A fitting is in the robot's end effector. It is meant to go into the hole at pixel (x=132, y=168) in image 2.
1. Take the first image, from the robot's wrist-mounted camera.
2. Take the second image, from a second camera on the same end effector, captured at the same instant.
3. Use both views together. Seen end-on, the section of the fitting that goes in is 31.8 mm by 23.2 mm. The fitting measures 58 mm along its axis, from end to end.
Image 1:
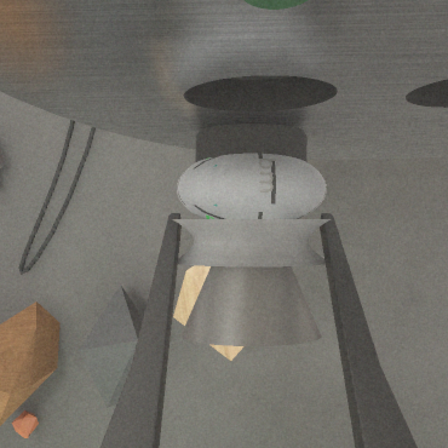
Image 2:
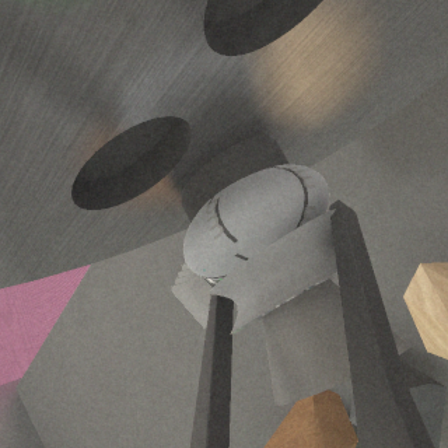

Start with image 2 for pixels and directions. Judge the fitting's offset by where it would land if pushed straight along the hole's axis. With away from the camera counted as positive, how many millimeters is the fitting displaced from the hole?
23 mm
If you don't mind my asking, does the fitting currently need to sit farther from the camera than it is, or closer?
closer
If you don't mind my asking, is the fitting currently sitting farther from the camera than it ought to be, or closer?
farther
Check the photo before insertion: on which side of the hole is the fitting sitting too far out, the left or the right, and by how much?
The right, 18 mm
